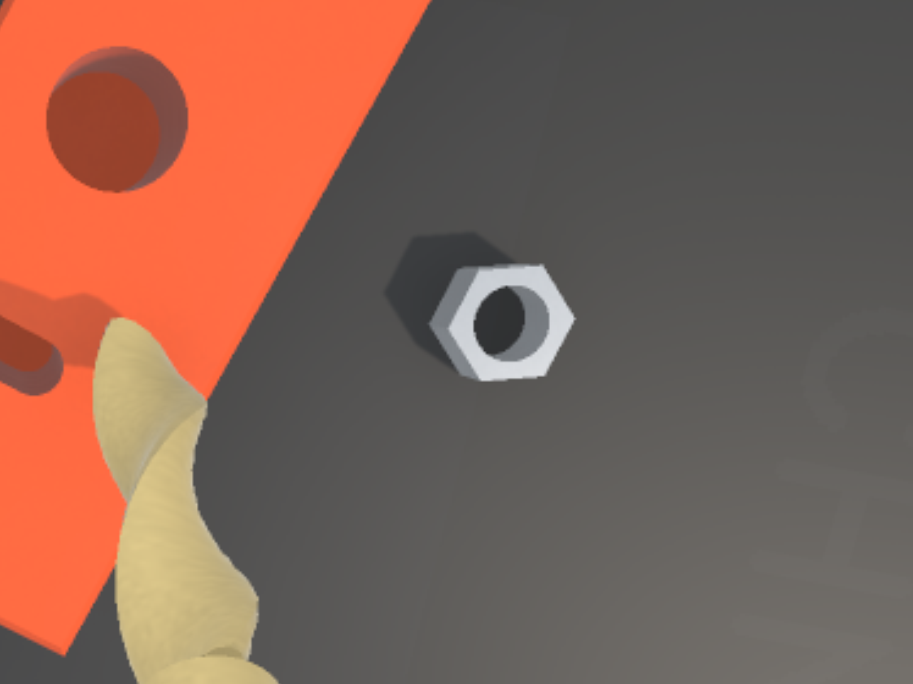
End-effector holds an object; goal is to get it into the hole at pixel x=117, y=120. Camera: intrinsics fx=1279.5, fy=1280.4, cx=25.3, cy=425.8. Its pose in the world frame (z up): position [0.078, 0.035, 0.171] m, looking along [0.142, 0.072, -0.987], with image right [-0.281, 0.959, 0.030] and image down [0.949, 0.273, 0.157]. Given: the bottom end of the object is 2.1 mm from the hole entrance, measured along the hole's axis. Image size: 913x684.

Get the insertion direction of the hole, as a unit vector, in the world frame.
[0.00, 0.00, -1.00]
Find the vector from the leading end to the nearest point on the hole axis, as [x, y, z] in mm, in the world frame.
[-21.4, -8.7, 0.0]
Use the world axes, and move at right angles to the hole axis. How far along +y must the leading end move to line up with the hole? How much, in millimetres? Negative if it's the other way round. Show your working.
Move right ≈ -2.3 mm, along [-0.28, 0.96, 0.00]
Move toward the bottom of the picture ≈ -23.0 mm, along [0.96, 0.28, 0.00]
y: -2.3 × 0.96 + -23.0 × 0.28 = -8.6 mm
Final answer: -8.6
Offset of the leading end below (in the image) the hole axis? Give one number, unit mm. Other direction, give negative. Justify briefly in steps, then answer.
Leading end at (140, 357), hole at (117, 120)
Gap along the axis ≈ 2.1 mm
Pushed straight in, it lands at (137, 355)
Its miss has a component of 235.2 px toward the bottom of the picture
Scale that way ≈ 10.23 px/mm
Offset = 235.2 / 10.23 = 23.0 mm
Final answer: 23.0
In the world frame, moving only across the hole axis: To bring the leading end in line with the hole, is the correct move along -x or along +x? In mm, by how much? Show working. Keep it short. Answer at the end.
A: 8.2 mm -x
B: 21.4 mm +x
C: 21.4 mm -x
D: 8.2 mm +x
Move right ≈ -2.3 mm, along [-0.28, 0.96, 0.00]
Move toward the bottom of the picture ≈ -23.0 mm, along [0.96, 0.28, 0.00]
x: -2.3 × -0.28 + -23.0 × 0.96 = -21.4 mm
Final answer: C
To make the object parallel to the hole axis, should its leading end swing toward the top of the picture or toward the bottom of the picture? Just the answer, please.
down
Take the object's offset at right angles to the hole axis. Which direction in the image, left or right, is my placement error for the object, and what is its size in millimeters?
Right, 2.3 mm
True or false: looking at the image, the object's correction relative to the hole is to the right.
False
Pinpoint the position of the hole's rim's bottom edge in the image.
(116, 192)
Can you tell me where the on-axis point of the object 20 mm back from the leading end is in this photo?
(163, 478)
